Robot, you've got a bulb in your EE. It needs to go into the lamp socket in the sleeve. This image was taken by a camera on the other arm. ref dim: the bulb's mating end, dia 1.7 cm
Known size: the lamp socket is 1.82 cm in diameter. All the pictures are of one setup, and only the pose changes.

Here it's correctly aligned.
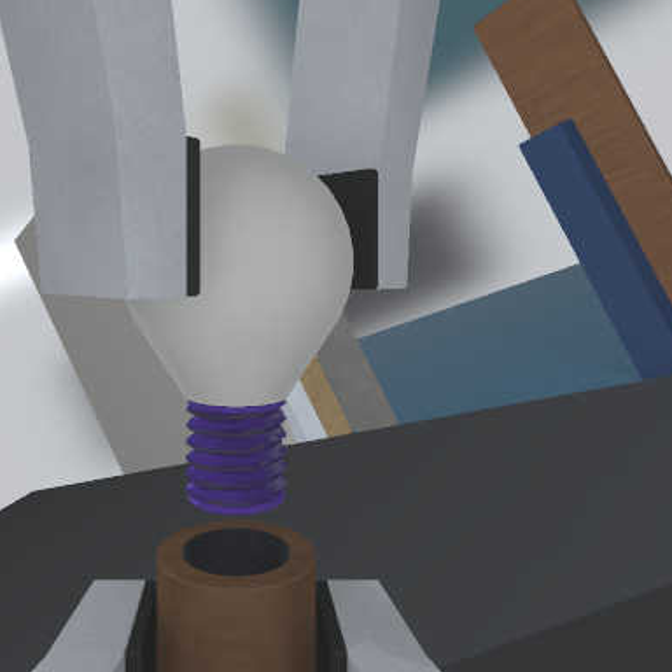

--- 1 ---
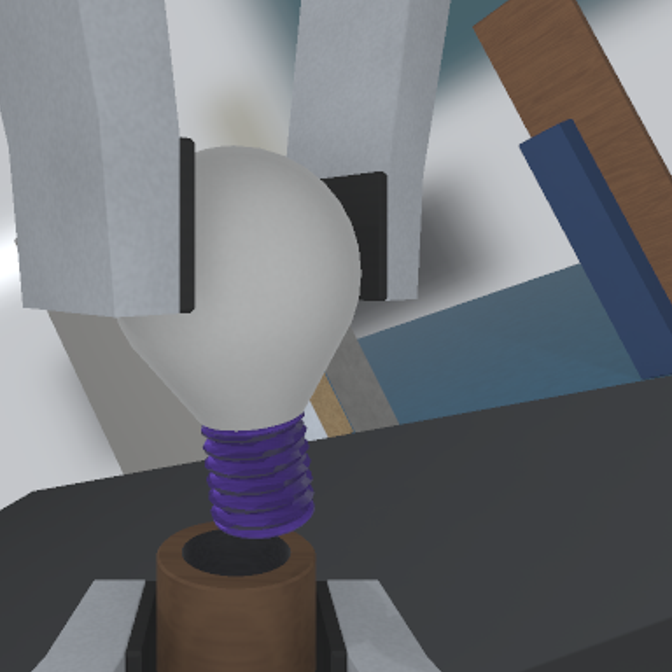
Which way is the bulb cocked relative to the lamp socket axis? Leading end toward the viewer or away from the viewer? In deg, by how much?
6 deg away
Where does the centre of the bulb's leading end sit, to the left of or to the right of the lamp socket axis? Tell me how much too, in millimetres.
5 mm right
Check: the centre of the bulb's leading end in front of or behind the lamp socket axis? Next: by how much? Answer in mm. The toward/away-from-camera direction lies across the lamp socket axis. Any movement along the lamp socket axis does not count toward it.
4 mm in front
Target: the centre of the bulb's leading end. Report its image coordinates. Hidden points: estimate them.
(263, 513)
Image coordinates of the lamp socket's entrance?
(236, 550)
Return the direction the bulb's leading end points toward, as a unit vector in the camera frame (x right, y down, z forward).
[0.12, 0.99, 0.09]
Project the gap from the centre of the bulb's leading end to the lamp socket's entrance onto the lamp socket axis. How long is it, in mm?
8 mm
